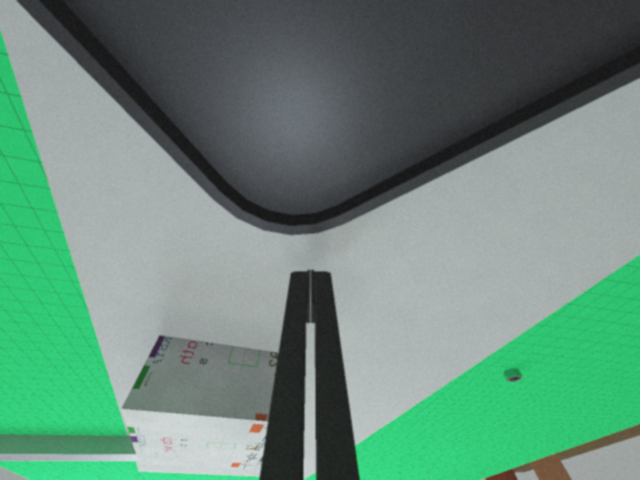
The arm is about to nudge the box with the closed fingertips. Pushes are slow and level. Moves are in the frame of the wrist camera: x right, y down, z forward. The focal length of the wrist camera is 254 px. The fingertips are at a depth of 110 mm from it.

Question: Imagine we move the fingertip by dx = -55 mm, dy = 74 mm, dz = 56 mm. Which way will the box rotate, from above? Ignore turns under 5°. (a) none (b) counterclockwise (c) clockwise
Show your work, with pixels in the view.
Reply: The push goes from (310, 279) to (229, 379).
In the view, it goes mostly down.
The center of mass is at (212, 411). Projected to the push's height, it's at (217, 393).
The push's line passes through the center of mass.
Pushing down, through the center of mass, slides it with almost no turn.
Answer: a
